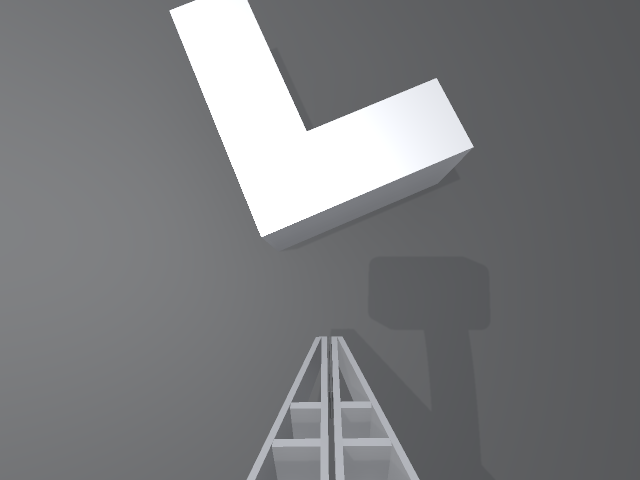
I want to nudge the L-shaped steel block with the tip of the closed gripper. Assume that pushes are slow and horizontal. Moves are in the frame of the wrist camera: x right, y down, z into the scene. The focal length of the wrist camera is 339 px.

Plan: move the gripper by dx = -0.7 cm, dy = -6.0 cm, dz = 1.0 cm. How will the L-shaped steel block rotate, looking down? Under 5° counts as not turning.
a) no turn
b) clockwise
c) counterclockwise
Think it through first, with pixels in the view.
The push goes from (329, 349) to (308, 170).
In the view, it goes mostly up.
The center of mass is at (301, 139).
The push's line passes through the center of mass.
Pushing up, through the center of mass, slides it with almost no turn.
Answer: a
